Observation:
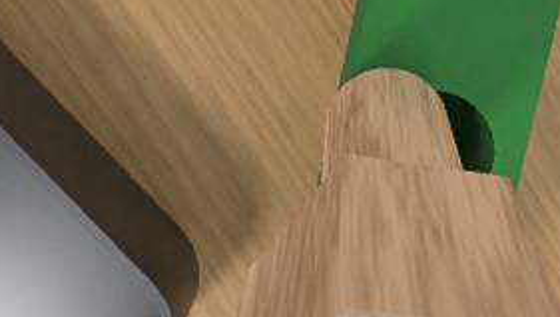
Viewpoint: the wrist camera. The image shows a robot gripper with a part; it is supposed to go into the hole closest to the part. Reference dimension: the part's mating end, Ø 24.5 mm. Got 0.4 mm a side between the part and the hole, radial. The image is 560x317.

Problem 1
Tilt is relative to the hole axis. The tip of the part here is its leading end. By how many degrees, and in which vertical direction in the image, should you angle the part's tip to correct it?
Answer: 6° down
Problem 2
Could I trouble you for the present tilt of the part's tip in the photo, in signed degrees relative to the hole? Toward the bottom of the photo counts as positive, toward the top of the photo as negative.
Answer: -6°
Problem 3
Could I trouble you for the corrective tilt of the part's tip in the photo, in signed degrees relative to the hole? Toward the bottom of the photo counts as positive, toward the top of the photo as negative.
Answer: +6°
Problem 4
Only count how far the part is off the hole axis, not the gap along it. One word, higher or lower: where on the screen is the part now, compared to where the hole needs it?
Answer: higher
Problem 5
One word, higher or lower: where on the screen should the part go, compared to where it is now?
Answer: lower
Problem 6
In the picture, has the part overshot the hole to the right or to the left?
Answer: It has overshot to the left.
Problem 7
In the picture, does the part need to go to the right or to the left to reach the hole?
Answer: It needs to go to the right.
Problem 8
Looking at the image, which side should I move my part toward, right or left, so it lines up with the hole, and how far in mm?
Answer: Right, 9.4 mm
